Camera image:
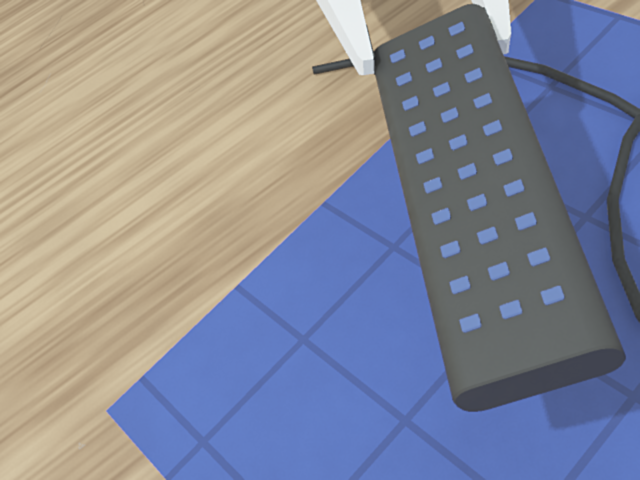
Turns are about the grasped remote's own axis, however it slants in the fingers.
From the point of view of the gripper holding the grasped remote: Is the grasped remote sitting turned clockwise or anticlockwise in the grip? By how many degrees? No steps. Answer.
clockwise, 21°

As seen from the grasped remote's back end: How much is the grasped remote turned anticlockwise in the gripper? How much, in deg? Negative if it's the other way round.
-21

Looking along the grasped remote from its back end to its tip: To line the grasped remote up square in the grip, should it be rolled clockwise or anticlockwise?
anticlockwise

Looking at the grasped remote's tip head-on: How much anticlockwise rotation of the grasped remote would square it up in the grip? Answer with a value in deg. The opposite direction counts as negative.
-21
